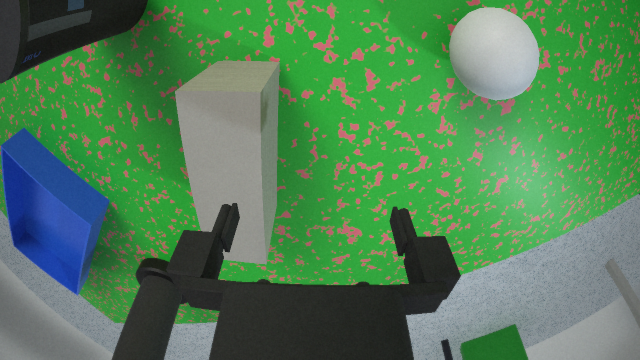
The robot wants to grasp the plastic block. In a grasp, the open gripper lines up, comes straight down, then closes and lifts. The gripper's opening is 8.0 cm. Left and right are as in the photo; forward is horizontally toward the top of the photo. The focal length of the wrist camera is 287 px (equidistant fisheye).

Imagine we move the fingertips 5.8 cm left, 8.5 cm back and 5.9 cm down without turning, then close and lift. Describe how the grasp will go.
A finger catches its edge, and pushes it aside.

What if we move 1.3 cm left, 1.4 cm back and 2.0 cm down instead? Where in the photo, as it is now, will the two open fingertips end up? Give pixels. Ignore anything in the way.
(229, 205) and (360, 209)

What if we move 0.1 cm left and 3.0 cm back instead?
(245, 247) and (380, 251)
